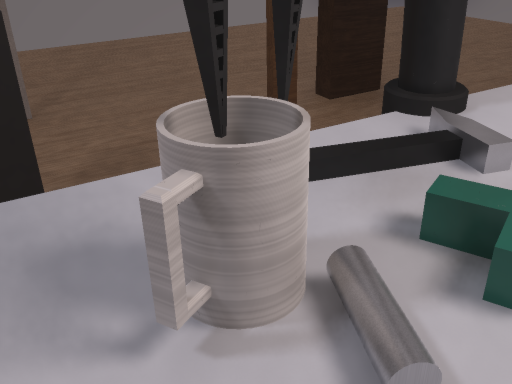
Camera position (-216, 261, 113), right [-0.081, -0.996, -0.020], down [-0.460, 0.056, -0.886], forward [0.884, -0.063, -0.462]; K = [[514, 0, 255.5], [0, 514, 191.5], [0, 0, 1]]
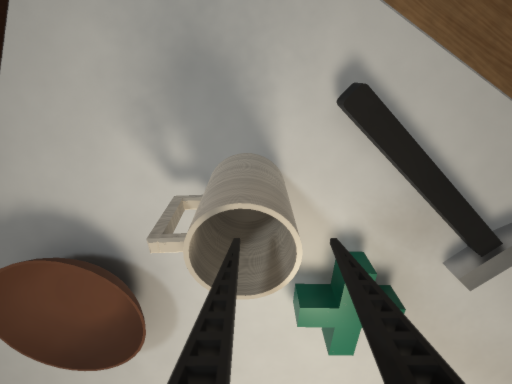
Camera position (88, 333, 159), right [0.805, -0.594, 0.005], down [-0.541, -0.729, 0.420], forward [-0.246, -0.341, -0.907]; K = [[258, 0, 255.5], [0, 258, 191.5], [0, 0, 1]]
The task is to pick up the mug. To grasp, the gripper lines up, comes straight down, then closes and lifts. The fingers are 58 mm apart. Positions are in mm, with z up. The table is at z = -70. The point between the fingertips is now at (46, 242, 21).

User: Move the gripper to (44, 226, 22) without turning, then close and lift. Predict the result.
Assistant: It's held firmly, and lifts cleanly.

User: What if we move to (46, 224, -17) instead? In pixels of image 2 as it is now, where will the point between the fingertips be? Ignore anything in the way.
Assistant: (293, 228)

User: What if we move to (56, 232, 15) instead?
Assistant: (305, 238)

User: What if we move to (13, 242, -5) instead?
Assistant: (246, 241)

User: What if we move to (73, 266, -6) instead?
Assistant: (294, 175)

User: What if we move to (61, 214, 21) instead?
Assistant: (328, 258)

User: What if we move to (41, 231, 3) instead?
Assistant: (285, 238)

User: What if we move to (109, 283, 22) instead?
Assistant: (342, 130)

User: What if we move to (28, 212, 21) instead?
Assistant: (288, 282)
